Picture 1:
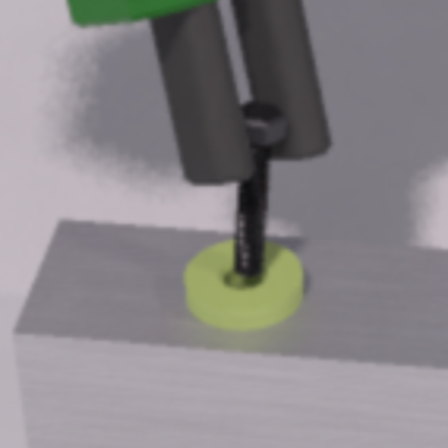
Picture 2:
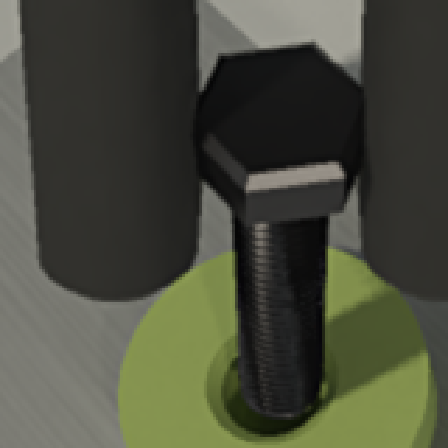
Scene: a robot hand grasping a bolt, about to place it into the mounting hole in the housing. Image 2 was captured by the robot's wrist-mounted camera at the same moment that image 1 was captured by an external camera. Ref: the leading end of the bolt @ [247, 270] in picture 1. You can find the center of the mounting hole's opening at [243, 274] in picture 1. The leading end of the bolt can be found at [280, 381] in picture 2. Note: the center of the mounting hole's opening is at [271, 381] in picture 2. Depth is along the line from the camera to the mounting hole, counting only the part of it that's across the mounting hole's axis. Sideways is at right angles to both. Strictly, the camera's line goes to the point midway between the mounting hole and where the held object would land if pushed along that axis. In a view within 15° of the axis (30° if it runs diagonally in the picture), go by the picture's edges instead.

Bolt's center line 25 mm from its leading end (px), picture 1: [257, 126]
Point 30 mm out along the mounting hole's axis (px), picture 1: [231, 114]
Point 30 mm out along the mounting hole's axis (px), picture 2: [150, 106]
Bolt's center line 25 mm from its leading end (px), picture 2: [280, 138]
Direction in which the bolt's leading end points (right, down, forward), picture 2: [0.00, 0.57, 0.82]
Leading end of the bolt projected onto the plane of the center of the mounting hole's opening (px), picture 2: [282, 385]
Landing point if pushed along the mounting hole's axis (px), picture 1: [248, 273]
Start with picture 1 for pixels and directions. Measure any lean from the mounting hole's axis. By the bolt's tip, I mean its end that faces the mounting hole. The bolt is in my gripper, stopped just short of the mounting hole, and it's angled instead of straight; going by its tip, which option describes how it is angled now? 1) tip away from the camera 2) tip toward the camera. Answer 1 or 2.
2
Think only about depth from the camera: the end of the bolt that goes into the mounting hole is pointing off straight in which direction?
Toward the camera
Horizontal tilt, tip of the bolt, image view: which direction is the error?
Left
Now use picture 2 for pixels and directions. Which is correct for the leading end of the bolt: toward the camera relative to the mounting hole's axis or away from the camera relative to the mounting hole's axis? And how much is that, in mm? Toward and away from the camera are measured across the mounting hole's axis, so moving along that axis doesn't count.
Toward, 1 mm
